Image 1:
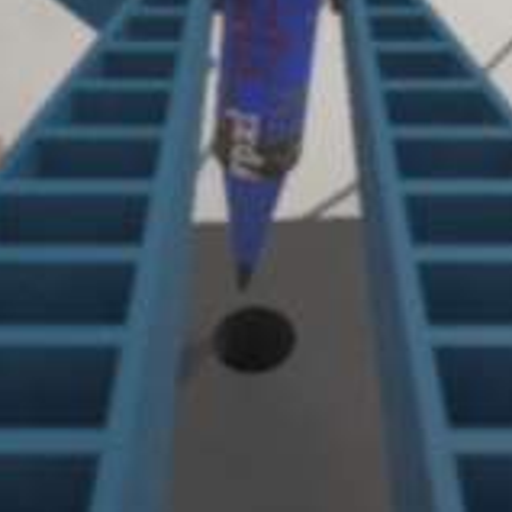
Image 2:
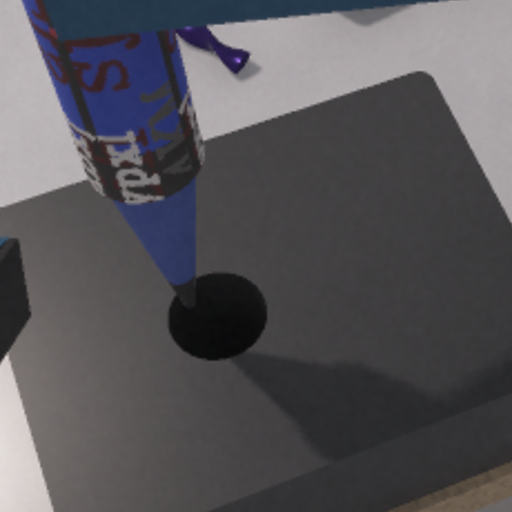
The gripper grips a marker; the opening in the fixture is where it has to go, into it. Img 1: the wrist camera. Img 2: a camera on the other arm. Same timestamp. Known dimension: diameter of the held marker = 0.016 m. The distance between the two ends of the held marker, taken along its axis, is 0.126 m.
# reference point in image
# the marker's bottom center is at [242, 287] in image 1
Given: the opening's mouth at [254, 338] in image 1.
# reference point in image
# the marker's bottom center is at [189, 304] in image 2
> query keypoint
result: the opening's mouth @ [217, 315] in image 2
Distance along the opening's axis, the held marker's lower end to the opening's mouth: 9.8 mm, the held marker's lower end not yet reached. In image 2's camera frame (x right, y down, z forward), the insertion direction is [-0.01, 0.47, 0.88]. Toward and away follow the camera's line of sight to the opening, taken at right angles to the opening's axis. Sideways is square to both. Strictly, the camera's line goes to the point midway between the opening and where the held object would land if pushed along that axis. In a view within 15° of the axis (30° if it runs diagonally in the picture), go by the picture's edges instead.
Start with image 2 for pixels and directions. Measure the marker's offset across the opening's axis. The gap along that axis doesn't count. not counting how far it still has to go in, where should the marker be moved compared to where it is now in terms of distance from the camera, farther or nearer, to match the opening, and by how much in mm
farther, 2 mm
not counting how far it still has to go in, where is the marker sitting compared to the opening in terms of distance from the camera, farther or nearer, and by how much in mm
nearer, 2 mm
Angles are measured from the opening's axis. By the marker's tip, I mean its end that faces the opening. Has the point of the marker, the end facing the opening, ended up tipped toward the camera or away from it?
Toward the camera
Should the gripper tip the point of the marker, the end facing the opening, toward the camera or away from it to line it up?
Away from it
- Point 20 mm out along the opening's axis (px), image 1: [249, 262]
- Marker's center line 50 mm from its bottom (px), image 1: [264, 75]
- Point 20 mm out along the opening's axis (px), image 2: [199, 254]
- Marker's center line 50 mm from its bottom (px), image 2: [118, 72]
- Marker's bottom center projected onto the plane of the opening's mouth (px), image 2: [199, 332]
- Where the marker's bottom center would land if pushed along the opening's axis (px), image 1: [245, 323]
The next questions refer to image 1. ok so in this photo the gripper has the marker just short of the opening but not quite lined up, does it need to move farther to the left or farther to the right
farther to the right
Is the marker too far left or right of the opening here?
left
